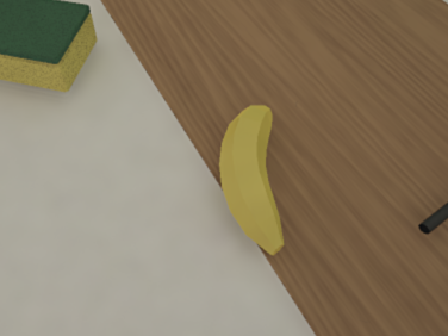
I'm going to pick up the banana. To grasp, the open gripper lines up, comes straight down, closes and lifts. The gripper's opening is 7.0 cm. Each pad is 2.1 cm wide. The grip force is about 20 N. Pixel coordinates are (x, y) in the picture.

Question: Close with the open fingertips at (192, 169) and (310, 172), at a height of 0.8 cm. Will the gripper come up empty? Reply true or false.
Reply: false
